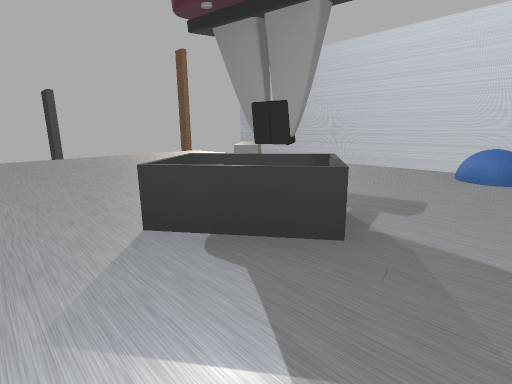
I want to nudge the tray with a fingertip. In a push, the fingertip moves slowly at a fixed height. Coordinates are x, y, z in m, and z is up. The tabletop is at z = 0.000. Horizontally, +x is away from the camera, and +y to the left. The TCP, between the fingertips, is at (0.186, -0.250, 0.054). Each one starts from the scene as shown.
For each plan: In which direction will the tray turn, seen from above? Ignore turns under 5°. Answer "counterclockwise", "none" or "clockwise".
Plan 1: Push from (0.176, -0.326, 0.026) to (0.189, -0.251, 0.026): clockwise
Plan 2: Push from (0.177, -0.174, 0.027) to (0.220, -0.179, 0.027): clockwise
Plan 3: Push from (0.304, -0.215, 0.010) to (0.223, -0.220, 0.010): counterclockwise
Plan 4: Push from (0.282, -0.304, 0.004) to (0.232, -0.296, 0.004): clockwise
